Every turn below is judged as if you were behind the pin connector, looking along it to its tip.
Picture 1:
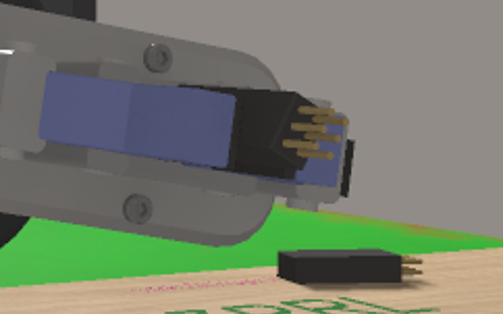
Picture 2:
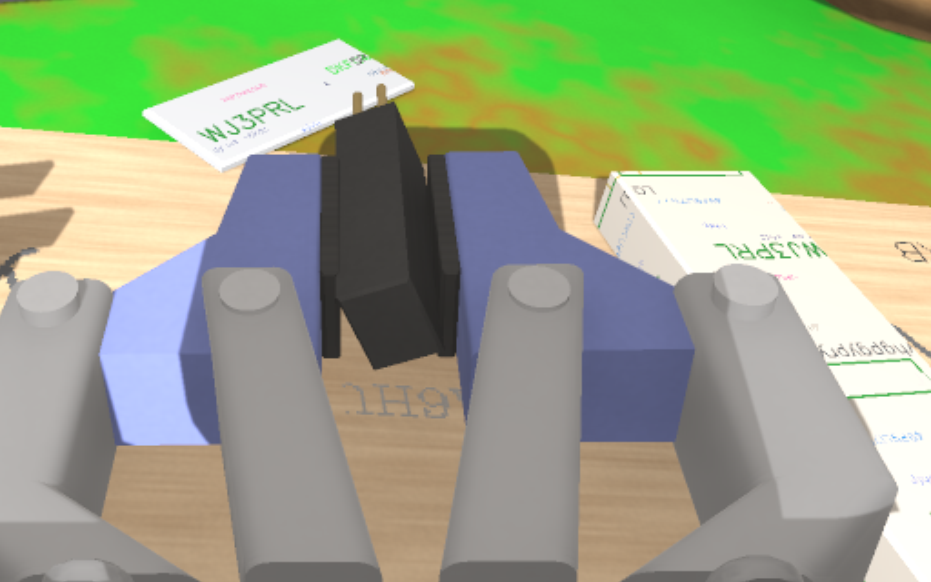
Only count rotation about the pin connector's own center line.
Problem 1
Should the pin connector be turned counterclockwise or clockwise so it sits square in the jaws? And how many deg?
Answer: 21° clockwise
